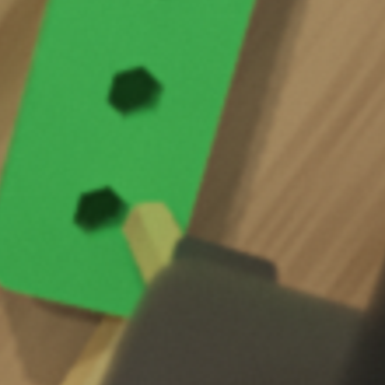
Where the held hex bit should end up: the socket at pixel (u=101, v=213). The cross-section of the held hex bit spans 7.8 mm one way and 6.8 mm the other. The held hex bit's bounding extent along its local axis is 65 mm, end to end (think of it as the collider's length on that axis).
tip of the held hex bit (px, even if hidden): (149, 225)
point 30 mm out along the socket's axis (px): (121, 281)
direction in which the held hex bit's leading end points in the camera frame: [-0.17, -0.26, 0.95]
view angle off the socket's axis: 16°
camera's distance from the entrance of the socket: 18.9 cm
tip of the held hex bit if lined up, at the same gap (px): (101, 214)
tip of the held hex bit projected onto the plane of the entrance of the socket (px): (149, 224)
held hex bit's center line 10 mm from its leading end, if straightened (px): (158, 245)
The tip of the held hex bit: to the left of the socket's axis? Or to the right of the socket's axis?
right
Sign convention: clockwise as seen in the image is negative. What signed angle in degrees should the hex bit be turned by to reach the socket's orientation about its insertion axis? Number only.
11
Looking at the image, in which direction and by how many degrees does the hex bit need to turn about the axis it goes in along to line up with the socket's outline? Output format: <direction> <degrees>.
counterclockwise 11
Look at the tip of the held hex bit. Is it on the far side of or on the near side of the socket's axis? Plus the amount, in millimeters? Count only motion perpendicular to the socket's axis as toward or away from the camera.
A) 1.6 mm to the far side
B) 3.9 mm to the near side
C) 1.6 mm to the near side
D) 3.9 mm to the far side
D
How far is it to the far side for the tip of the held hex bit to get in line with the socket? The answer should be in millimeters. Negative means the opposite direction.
-3.9
